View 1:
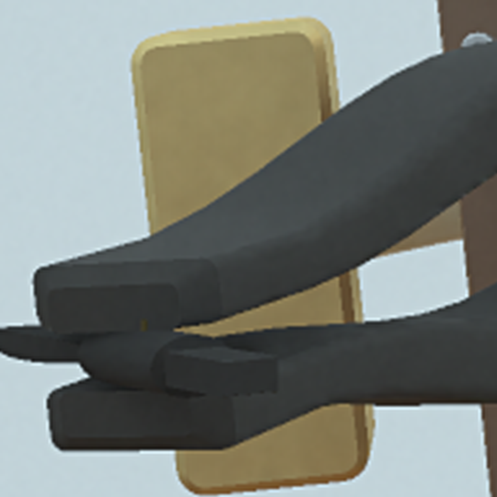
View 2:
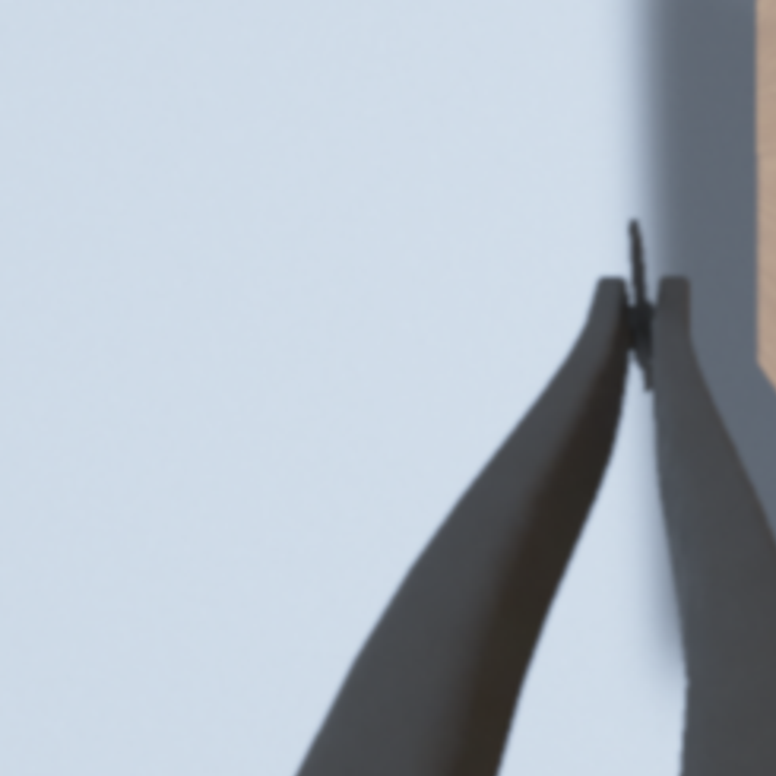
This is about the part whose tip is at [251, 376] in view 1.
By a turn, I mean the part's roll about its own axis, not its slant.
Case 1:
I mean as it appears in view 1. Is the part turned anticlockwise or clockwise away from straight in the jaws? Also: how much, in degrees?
Clockwise, 5°
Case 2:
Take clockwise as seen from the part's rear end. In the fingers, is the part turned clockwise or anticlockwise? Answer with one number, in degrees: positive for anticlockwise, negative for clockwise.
5
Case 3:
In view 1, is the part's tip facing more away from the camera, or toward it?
Toward
